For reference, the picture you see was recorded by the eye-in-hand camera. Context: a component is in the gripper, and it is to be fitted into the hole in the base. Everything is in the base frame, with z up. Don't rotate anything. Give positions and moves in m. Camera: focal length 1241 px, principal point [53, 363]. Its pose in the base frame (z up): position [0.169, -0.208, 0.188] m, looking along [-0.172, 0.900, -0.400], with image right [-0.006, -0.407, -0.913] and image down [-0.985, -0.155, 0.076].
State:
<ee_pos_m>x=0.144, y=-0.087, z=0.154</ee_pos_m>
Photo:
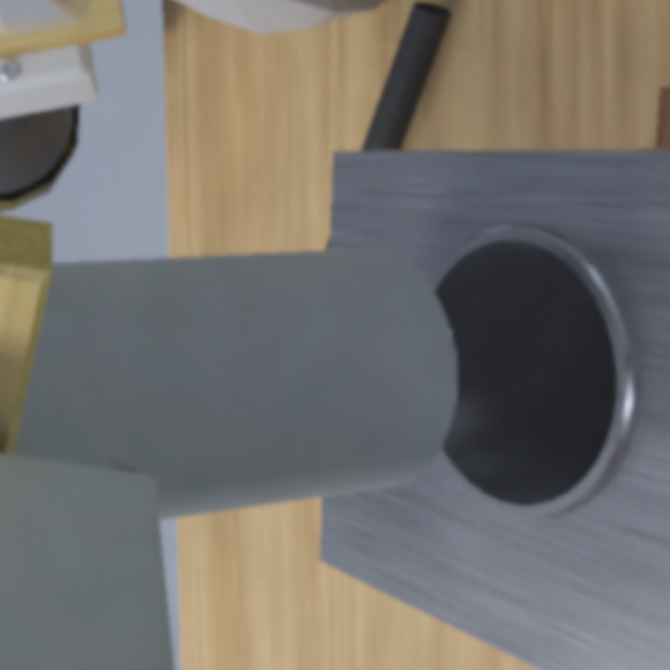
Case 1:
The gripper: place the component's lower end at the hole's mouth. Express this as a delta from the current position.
x=0.000, y=-0.009, z=-0.010
